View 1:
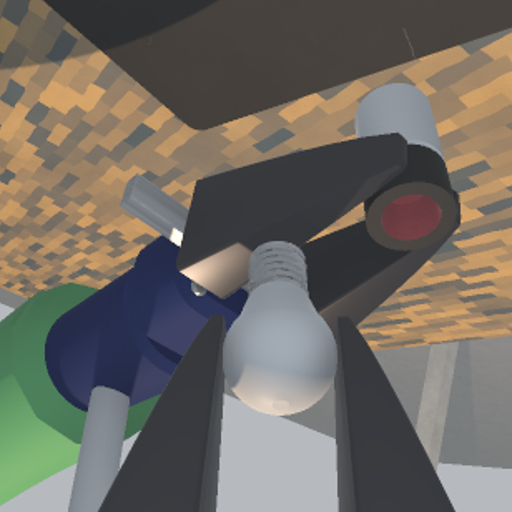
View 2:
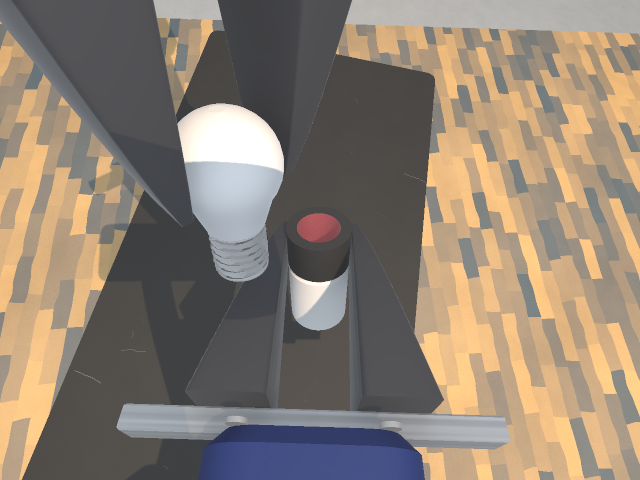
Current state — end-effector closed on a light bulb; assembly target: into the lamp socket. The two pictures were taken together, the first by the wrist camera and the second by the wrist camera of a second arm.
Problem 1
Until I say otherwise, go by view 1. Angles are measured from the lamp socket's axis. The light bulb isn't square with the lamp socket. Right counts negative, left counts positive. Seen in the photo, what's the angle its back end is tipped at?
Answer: -2°
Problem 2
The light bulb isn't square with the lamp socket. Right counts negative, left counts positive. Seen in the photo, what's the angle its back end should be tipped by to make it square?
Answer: 2°
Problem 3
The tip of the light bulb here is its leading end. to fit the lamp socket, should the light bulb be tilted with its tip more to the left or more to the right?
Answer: right
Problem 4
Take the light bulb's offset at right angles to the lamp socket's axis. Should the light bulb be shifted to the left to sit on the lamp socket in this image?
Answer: No
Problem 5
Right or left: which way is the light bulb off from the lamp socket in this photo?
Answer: It's off to the left.
